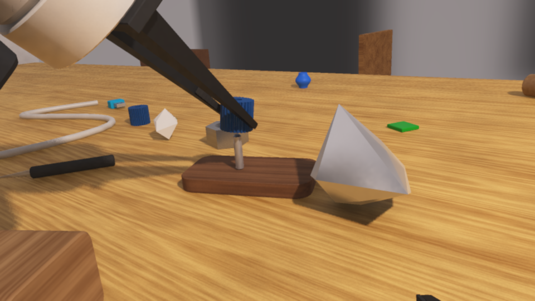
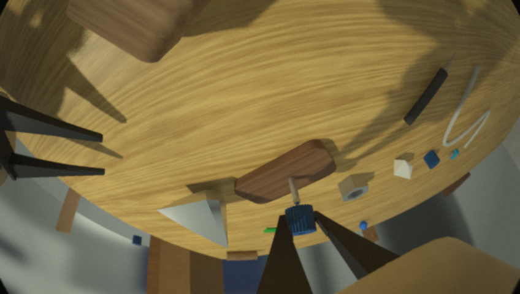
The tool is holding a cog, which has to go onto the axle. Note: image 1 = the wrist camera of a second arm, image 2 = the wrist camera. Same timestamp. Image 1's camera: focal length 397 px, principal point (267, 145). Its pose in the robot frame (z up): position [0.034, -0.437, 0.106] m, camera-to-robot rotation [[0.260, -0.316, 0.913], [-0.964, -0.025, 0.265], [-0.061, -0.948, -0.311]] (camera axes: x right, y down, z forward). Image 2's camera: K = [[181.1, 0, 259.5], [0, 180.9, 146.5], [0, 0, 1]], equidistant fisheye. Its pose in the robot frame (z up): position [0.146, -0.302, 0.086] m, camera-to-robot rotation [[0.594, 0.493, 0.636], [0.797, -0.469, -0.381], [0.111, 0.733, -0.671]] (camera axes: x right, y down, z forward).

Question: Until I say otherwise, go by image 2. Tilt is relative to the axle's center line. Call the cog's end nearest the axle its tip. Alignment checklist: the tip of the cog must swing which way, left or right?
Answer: left
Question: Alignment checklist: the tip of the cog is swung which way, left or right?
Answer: right
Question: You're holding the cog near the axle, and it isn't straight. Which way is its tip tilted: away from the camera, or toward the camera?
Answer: toward
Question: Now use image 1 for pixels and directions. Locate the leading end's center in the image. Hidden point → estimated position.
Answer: (236, 128)
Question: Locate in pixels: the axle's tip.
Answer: (236, 134)
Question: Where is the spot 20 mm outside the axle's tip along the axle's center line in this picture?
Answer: (234, 104)
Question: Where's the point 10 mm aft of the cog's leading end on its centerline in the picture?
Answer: (237, 113)
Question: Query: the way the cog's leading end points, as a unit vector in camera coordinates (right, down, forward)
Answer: [-0.05, 0.96, 0.28]
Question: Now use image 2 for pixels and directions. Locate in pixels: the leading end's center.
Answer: (298, 208)
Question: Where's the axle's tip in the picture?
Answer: (297, 204)
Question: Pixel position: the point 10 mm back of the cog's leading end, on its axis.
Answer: (300, 221)
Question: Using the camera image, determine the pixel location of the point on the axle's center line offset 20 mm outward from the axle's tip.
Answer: (303, 228)
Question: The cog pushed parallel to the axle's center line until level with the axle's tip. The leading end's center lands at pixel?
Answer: (297, 204)
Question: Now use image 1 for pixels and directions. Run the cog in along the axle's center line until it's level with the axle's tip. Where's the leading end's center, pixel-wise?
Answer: (236, 134)
